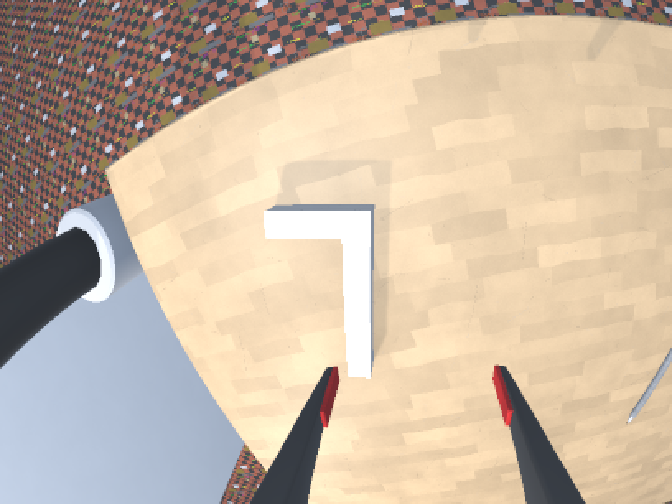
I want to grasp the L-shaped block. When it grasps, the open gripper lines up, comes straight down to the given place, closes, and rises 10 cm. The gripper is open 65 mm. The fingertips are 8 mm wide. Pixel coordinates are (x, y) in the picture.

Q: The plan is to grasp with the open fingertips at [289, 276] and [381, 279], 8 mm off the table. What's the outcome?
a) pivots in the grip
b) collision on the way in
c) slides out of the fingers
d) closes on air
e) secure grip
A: e
